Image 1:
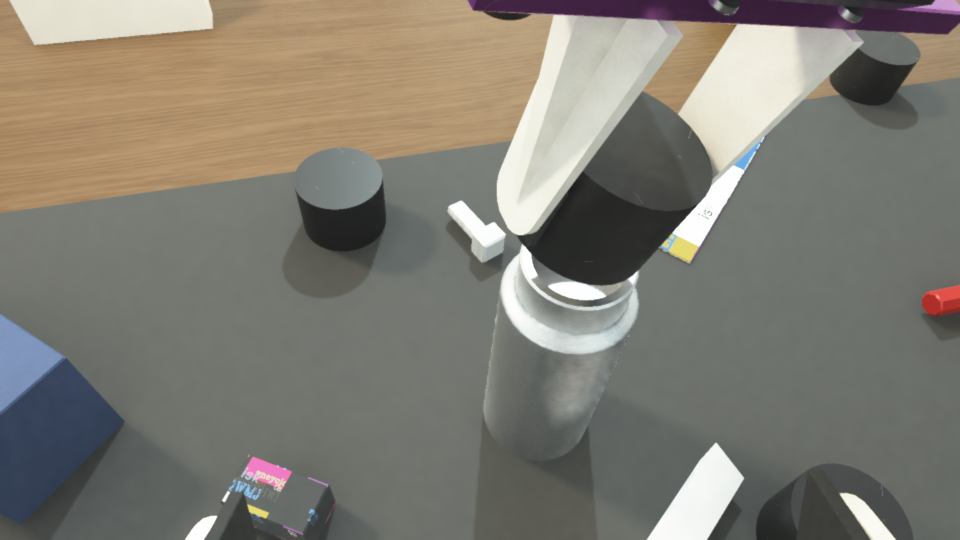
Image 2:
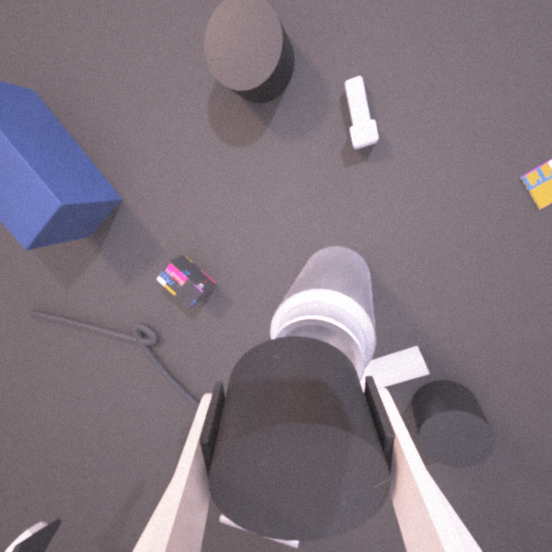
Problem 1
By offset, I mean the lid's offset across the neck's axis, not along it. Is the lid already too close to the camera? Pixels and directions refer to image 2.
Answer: No
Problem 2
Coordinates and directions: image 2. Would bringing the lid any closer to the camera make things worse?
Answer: No
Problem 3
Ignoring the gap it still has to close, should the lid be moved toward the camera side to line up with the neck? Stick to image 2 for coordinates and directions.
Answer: Yes
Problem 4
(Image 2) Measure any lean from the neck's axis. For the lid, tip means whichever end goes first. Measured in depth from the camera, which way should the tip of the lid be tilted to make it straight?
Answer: Away from the camera
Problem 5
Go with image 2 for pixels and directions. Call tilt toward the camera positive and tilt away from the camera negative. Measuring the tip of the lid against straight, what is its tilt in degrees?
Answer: +4°
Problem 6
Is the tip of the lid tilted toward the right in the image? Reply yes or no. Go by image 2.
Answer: no
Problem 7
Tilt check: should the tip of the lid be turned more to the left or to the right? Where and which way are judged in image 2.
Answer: right
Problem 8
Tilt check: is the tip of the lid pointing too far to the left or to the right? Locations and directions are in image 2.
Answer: left
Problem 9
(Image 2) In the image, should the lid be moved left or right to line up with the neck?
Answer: Right
